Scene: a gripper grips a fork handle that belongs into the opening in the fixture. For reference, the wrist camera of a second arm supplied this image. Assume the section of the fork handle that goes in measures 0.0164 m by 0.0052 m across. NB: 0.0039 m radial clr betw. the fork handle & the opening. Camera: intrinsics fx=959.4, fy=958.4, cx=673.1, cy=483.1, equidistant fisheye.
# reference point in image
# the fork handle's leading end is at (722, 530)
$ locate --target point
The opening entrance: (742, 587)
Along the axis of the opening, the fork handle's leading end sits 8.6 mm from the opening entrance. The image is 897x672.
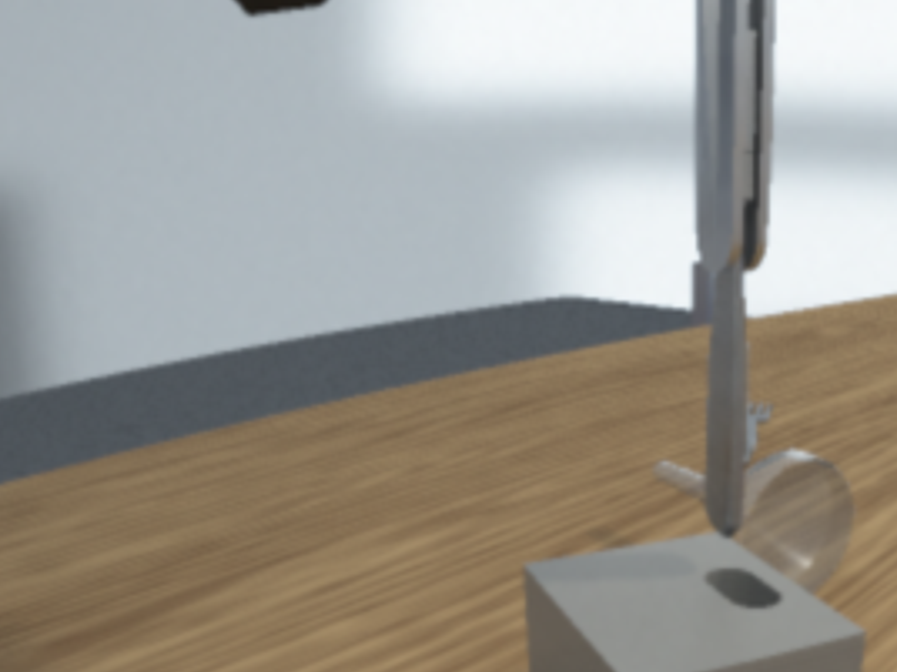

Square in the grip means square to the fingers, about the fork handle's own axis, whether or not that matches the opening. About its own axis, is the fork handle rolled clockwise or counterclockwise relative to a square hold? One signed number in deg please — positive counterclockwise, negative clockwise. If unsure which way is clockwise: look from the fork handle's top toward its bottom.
-6
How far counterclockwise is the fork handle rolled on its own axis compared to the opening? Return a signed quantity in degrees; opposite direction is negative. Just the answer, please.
-6
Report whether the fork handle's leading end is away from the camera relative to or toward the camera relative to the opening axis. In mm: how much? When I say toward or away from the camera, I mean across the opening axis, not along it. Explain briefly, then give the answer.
Bottom at (722, 530), opening at (742, 587)
Gap along the axis ≈ 8.6 mm
Pushed straight in, it lands at (721, 562)
Its miss has a component of 24.0 px away from the camera
Scale that way ≈ 1.64 px/mm
Offset = 24.0 / 1.64 = 14.6 mm
So: 14.6 mm away
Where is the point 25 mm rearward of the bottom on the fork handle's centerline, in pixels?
(725, 433)
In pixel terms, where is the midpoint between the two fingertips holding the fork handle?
(730, 271)
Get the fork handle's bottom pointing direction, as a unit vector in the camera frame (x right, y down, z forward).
[-0.01, 0.95, 0.31]
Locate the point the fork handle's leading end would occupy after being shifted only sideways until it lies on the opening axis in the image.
(743, 554)
